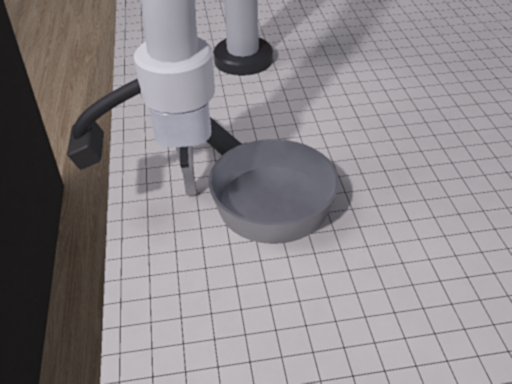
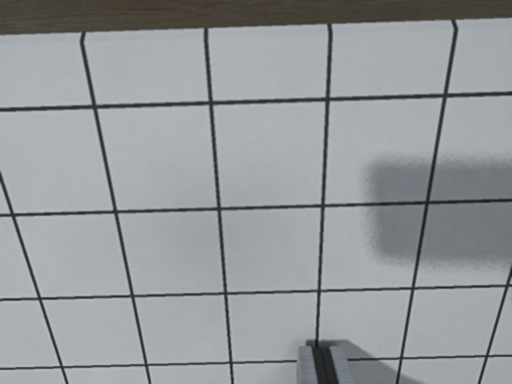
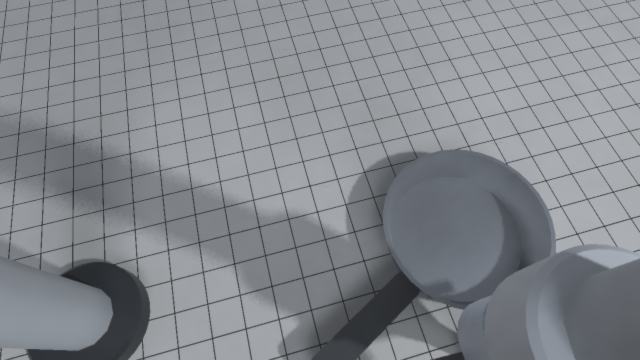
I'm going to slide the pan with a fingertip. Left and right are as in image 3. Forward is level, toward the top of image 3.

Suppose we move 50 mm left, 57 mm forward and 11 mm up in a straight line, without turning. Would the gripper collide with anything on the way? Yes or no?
Yes
